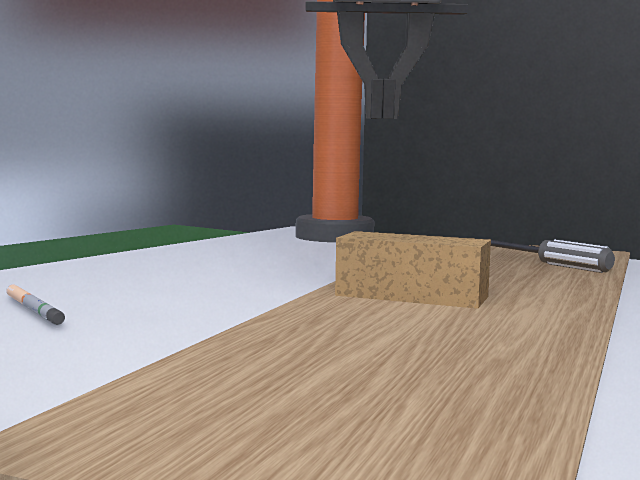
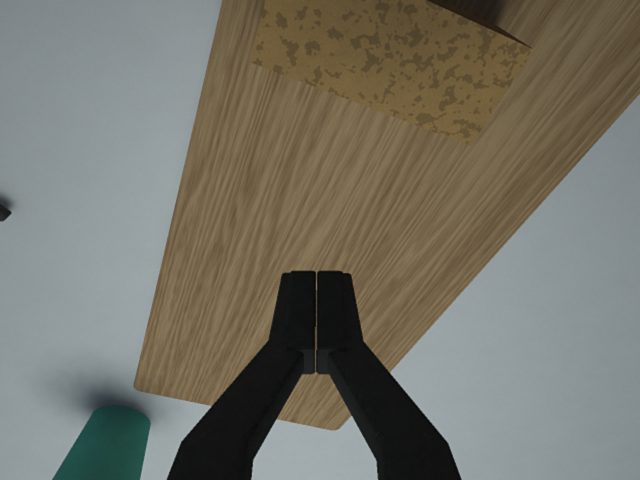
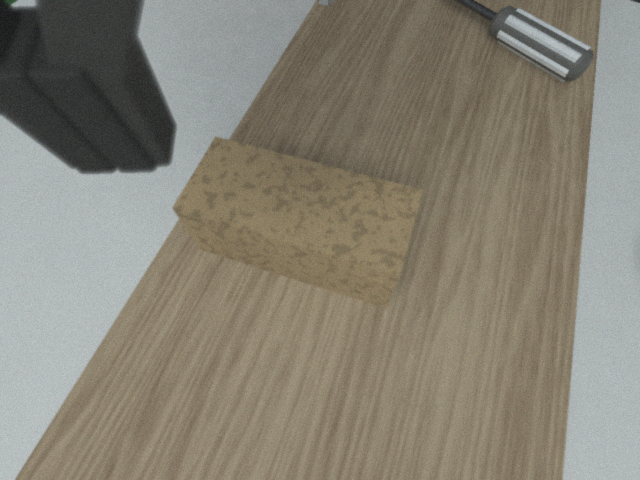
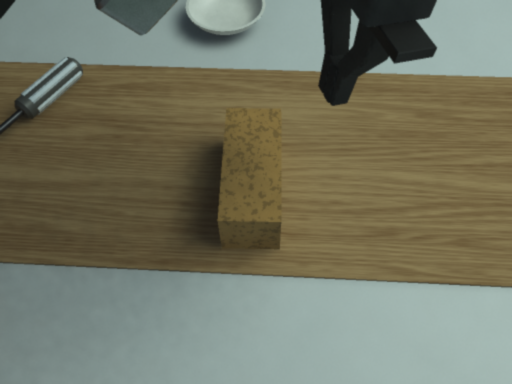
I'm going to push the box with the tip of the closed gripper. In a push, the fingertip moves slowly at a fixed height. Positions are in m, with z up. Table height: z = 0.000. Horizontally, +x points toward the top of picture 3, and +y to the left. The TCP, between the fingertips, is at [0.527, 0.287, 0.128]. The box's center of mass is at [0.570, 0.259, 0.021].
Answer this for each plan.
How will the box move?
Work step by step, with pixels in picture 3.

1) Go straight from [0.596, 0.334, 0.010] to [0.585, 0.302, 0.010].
Center of mass: [301, 222]
Path: [169, 194] to [223, 210]
The line of the push goes through the center of mass.
That leaves almost no lever to turn it.
Answer: It slides along with almost no turn.
